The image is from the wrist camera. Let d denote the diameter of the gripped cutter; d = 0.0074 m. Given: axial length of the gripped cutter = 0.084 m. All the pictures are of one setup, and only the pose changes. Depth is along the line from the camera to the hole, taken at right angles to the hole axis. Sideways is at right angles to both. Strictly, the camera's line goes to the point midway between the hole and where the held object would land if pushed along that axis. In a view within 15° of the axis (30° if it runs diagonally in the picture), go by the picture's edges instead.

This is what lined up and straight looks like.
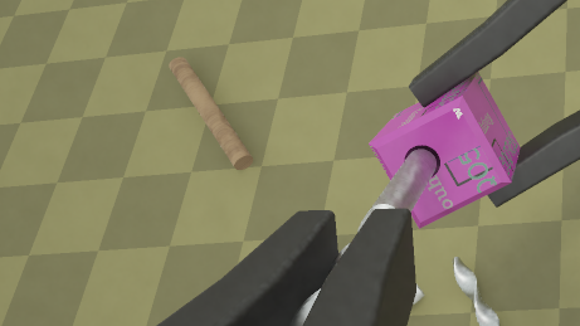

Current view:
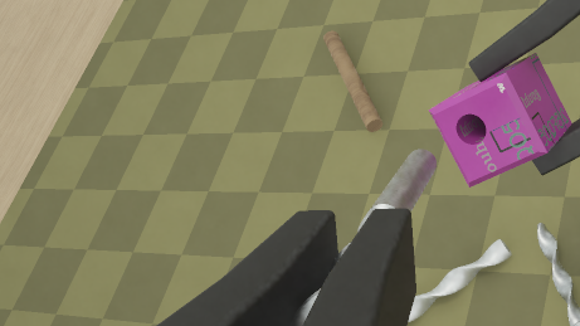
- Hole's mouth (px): (471, 129)

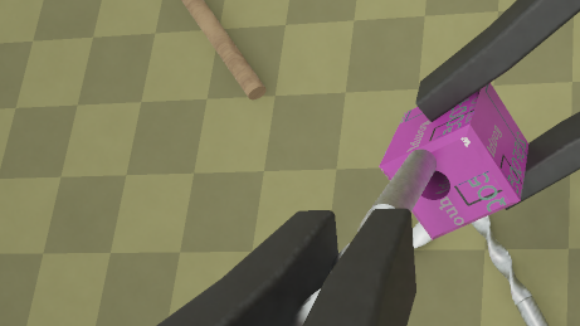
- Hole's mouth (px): (432, 185)

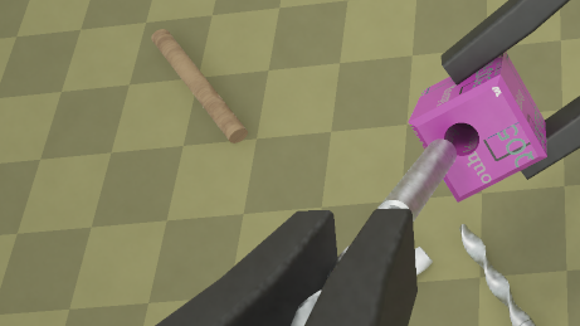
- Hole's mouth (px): (461, 139)

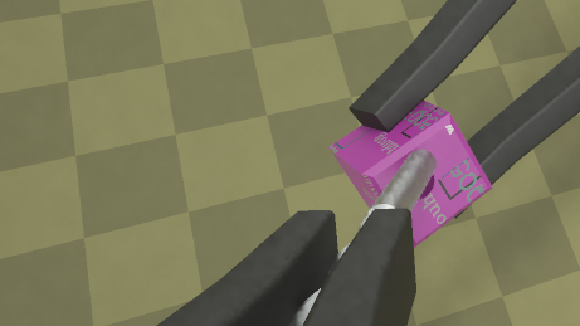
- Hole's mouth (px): (417, 182)

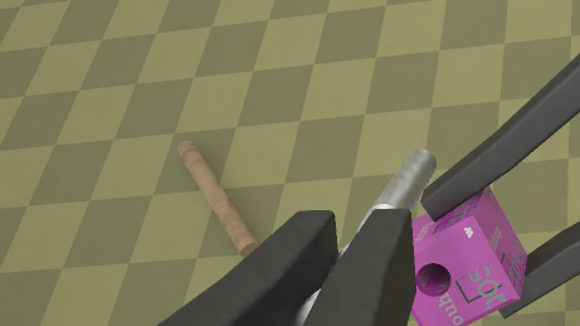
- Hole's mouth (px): (433, 280)

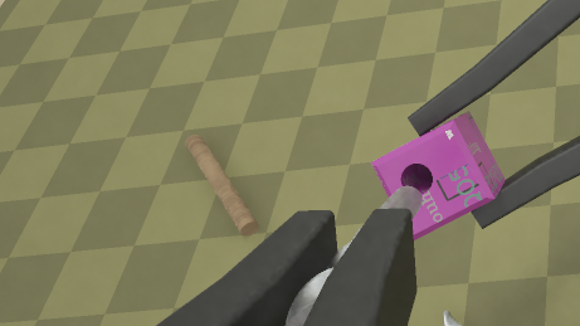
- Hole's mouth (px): (416, 179)

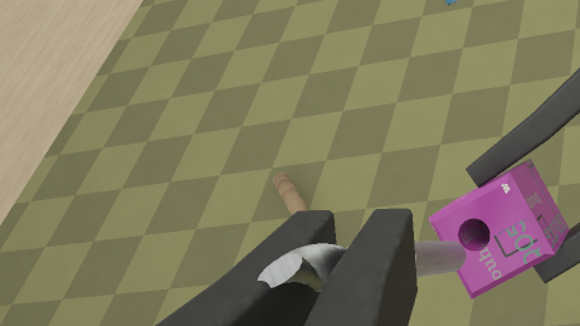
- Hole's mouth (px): (474, 234)
